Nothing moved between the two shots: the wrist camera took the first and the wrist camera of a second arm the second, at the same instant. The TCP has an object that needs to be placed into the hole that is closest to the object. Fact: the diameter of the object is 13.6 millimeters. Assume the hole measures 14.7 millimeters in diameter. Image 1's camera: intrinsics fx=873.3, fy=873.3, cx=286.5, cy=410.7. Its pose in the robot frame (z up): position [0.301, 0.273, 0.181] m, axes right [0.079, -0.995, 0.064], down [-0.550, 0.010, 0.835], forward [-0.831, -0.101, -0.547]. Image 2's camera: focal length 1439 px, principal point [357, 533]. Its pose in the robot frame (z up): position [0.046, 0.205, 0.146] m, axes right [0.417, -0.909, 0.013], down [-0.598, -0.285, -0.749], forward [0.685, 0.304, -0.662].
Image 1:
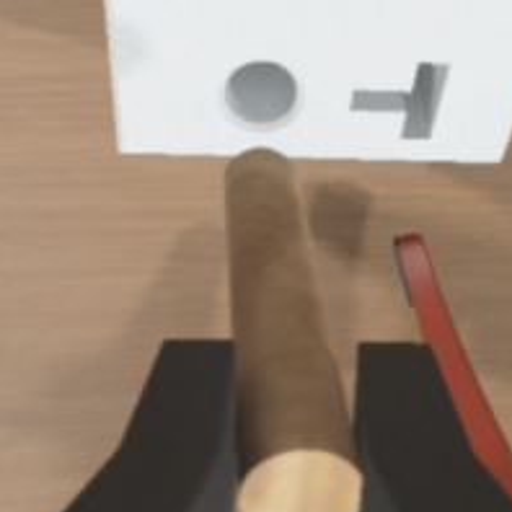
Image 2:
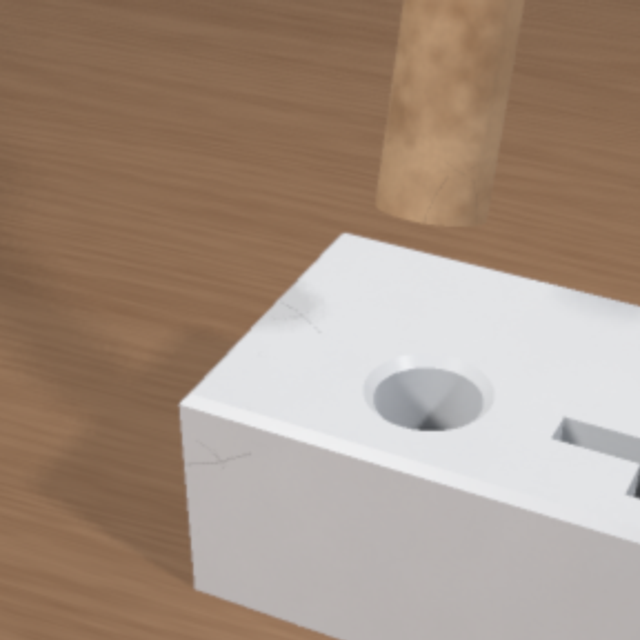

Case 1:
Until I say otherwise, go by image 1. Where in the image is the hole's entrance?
[261, 97]

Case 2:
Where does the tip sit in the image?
[260, 183]

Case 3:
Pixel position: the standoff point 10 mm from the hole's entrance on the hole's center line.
[263, 130]

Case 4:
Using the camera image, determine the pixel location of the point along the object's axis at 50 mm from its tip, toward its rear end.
[281, 339]

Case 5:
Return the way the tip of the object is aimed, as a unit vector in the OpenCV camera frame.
[-0.08, -0.63, 0.77]

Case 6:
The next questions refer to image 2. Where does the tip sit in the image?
[430, 211]

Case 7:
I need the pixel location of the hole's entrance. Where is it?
[428, 391]

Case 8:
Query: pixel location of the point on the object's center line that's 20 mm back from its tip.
[457, 39]

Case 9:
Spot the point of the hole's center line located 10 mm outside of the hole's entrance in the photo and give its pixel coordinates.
[432, 327]

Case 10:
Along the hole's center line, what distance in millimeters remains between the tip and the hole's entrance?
25.5 mm

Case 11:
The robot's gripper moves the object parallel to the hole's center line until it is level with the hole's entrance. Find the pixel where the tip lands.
[421, 384]

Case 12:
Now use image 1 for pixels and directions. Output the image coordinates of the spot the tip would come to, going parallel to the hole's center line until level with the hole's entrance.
[254, 93]

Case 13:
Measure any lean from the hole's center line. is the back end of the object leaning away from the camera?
no

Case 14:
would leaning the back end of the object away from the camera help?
yes

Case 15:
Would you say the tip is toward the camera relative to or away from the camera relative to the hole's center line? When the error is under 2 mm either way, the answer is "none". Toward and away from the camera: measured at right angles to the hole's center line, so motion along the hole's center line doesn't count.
none

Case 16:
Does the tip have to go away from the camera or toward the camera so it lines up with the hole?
away

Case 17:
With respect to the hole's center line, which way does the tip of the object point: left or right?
left

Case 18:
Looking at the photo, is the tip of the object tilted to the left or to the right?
To the left.

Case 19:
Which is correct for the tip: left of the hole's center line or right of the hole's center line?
left

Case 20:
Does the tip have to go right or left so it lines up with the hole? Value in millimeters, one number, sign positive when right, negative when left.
1.3

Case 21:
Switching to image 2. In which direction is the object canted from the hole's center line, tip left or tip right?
left

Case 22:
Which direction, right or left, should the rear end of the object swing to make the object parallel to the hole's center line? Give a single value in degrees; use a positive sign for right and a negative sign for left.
-6
